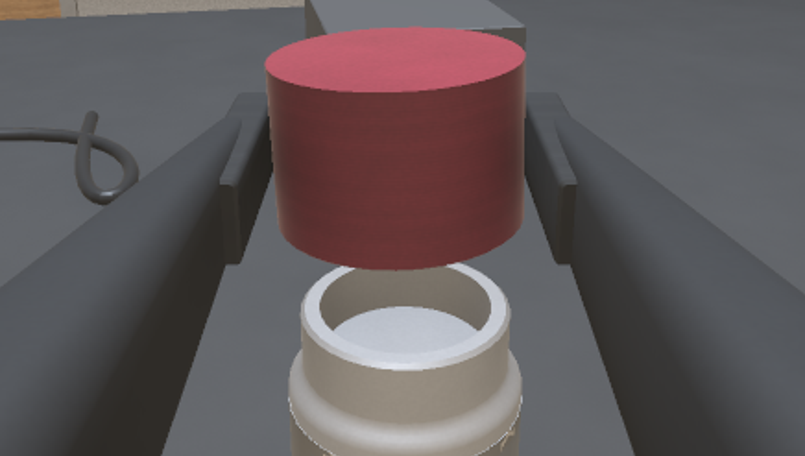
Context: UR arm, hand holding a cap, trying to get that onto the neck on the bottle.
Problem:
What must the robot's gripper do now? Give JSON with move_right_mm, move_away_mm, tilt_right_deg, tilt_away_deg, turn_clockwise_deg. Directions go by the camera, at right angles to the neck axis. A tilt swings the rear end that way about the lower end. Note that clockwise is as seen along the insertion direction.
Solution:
{"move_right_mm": 0.9, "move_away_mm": 4.9, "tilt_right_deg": 2, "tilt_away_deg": -1, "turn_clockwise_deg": 0}
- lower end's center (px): (400, 212)
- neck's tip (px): (405, 302)
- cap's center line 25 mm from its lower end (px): (395, 78)
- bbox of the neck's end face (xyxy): [304, 254, 506, 363]
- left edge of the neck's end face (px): (305, 302)
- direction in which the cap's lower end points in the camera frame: [0.04, 0.96, 0.29]
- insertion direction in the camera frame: [0.00, 0.95, 0.31]
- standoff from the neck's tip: 21.5 mm
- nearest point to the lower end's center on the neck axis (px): (405, 200)
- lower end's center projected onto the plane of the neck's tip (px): (400, 316)
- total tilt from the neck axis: 2°
